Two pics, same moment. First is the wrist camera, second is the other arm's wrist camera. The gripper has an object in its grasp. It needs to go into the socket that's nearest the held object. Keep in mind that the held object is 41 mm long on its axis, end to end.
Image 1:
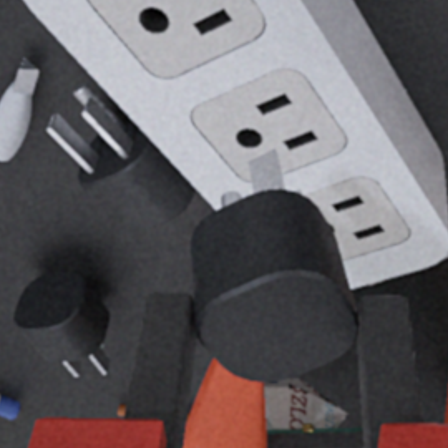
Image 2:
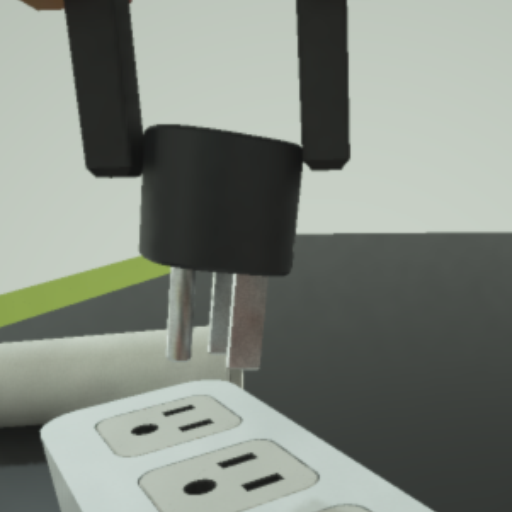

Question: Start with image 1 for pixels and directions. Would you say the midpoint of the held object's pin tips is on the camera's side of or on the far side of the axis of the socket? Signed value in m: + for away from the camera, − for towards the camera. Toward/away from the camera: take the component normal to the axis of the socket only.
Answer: -0.0045

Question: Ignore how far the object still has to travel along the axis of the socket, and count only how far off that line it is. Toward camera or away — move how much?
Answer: 4.5 mm away from the camera.

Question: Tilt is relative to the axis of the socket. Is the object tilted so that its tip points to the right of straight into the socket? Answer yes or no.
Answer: no

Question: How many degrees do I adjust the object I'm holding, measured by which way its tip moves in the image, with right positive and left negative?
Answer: 11.1°

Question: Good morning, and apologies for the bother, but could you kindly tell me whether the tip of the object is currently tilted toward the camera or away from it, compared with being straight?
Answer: Away

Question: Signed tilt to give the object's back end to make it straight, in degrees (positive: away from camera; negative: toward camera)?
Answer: +7.9°

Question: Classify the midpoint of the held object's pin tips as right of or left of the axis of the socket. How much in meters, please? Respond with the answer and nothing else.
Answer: Left, 0.0016 m

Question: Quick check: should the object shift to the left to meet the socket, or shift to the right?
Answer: It should shift to the right.
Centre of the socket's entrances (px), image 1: [269, 130]
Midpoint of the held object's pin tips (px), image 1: [254, 186]
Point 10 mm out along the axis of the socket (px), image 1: [265, 158]
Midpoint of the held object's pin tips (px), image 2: [207, 360]
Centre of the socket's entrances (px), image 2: [226, 478]
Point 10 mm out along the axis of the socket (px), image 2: [219, 433]
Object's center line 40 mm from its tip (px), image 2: [223, 144]
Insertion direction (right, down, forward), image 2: [0.09, 0.91, 0.39]
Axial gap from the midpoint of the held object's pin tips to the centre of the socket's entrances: 0.0238 m
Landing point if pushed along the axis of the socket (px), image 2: [225, 468]
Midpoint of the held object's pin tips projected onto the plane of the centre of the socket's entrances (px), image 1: [264, 115]

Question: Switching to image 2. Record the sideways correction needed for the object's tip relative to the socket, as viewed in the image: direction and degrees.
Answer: Right, 13.1°

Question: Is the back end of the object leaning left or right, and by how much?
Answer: Right, 13.1°
